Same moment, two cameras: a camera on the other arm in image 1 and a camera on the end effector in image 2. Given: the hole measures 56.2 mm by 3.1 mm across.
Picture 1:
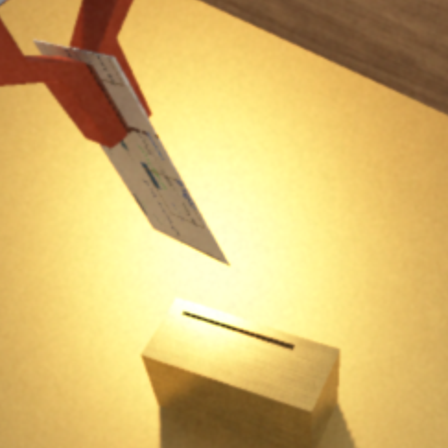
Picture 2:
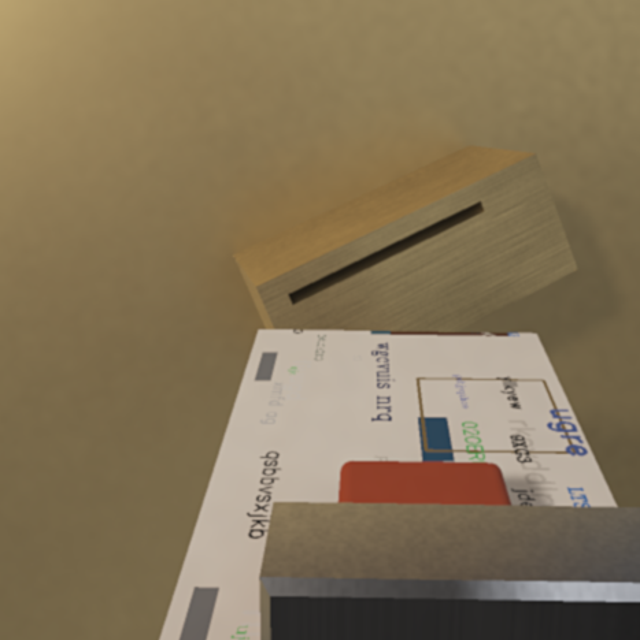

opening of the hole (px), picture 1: (236, 329)
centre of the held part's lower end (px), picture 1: (189, 246)
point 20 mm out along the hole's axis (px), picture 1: (232, 301)
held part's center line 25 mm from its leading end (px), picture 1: (160, 198)
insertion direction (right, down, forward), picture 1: [0.03, 0.55, 0.83]
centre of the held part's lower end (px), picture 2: (397, 333)
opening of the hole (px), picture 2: (389, 251)
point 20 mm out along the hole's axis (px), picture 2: (416, 266)
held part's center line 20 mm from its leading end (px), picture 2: (401, 383)
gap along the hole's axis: 48 mm
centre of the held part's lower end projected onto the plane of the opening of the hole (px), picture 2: (335, 280)
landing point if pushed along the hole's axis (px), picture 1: (205, 320)

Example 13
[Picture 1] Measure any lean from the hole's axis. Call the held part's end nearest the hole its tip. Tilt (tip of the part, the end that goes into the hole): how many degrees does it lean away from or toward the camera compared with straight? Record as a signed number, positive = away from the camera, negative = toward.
-9.2°

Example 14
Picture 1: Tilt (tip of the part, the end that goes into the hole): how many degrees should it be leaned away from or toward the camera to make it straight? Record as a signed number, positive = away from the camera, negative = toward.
9.2°

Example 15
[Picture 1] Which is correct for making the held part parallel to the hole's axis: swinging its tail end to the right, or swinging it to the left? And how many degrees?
16.8° right

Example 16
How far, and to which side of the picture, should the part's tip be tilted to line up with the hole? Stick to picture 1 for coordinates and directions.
16.8° to the left

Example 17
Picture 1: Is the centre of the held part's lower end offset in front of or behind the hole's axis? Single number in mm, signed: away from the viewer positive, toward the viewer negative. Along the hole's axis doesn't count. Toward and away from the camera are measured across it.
8

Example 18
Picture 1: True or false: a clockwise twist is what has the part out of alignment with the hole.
True

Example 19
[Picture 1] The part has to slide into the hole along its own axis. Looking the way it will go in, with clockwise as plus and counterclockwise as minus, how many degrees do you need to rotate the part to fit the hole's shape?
-21.9°
